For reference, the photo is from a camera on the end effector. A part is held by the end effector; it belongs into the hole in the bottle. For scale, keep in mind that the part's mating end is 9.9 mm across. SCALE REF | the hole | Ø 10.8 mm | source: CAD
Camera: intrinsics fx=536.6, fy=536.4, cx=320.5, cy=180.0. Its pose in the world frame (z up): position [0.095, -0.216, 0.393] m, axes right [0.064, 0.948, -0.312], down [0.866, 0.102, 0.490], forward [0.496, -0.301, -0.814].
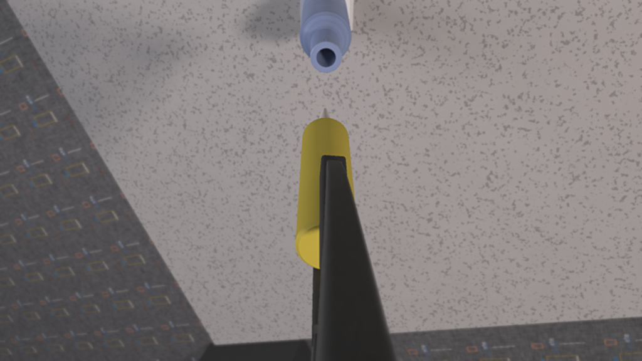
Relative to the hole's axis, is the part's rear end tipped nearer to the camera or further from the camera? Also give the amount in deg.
0 degrees

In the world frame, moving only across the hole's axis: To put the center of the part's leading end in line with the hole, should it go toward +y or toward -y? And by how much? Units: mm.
+y, 0.8 mm

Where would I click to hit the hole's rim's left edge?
[316, 57]

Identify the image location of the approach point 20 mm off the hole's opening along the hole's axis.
[326, 70]

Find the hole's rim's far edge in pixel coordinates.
[326, 67]

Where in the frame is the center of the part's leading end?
[325, 110]

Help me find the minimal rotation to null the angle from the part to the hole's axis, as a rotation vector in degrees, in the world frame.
[0, 0, 0]

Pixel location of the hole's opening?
[326, 57]

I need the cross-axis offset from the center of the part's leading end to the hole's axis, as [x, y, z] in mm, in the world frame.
[4.8, 0.8, -0.4]

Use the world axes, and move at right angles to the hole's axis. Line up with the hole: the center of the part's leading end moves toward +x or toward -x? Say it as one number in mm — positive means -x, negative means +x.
-4.8

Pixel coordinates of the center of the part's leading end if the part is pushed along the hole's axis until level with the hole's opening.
[324, 49]

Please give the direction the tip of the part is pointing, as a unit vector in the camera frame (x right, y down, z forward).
[0.00, -0.52, 0.86]

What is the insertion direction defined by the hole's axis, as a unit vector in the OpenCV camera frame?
[0.00, -0.52, 0.86]

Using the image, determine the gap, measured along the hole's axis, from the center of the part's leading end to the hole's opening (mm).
81.7 mm

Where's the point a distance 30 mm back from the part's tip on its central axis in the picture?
[325, 143]

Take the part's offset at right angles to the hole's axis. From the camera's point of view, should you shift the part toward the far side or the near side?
The far side

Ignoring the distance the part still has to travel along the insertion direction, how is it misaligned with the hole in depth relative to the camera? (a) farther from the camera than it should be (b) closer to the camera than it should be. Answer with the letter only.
b

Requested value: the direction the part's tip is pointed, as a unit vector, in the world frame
[-0.02, -0.31, -0.95]

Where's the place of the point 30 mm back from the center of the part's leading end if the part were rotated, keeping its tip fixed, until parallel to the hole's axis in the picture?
[325, 143]
